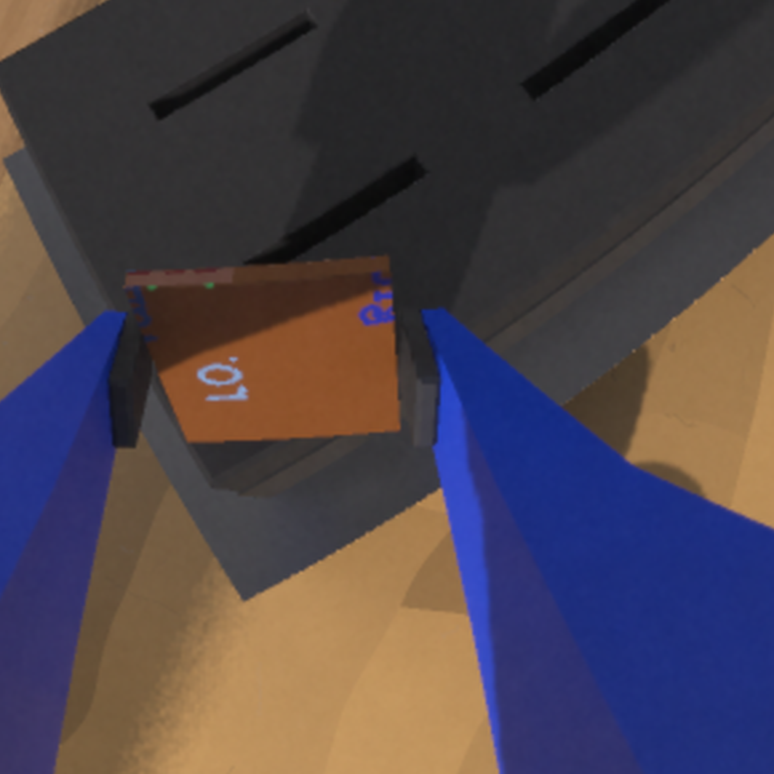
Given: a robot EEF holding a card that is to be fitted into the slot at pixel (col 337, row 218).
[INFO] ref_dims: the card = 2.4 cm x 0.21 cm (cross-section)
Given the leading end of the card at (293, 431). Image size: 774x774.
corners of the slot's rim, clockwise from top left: (244, 261), (414, 155), (427, 173), (256, 280)
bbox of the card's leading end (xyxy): [187, 415, 400, 442]
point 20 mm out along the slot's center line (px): (321, 165)
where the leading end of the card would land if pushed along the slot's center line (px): (295, 432)
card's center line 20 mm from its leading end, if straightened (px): (266, 416)
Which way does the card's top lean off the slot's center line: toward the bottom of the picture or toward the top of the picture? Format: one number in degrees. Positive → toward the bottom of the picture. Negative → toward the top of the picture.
-23
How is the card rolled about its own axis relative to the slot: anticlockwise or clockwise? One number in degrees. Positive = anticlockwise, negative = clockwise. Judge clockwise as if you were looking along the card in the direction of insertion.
-28
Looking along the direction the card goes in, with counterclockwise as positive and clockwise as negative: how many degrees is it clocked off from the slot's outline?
-28°
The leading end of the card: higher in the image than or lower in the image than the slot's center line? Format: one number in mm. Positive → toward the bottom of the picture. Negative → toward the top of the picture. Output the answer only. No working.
26.5
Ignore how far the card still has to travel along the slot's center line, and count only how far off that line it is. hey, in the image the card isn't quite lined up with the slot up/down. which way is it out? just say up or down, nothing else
down
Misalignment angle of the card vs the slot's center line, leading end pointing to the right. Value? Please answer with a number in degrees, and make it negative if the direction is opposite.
-1
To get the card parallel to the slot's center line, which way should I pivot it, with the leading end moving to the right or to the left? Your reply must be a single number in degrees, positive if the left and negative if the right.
-1
